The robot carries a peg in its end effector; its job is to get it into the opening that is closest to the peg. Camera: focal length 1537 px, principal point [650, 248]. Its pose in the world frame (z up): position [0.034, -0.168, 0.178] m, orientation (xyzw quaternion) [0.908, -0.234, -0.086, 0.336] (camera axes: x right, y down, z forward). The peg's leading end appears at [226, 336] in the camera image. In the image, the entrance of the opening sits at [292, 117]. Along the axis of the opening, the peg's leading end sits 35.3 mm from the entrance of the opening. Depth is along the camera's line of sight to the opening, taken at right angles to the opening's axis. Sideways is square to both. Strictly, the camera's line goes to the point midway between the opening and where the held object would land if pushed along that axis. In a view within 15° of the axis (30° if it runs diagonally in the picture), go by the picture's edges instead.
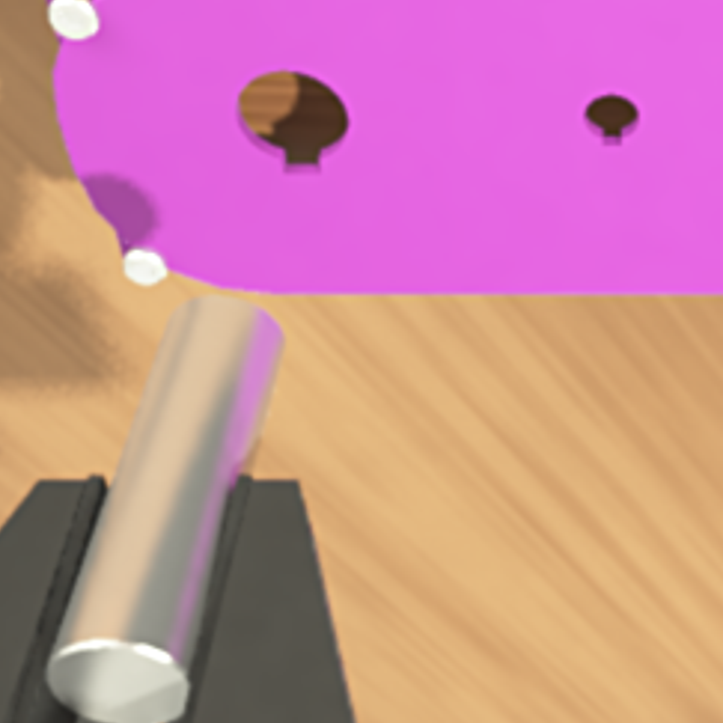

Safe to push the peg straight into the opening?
Yes. It's lined up and straight, so slide it straight in.

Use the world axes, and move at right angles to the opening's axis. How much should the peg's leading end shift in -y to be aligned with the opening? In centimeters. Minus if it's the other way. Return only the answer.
0.02

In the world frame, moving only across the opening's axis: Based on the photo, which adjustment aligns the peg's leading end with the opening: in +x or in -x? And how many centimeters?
-x, 0.03 cm

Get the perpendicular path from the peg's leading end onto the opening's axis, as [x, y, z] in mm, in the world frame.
[-0.3, -0.2, 0.0]

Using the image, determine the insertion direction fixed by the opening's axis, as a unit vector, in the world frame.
[0.00, 0.00, -1.00]
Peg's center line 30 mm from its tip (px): [146, 602]
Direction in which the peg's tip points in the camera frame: [0.00, -0.65, 0.76]
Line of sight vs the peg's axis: 46°
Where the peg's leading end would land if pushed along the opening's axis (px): [293, 114]
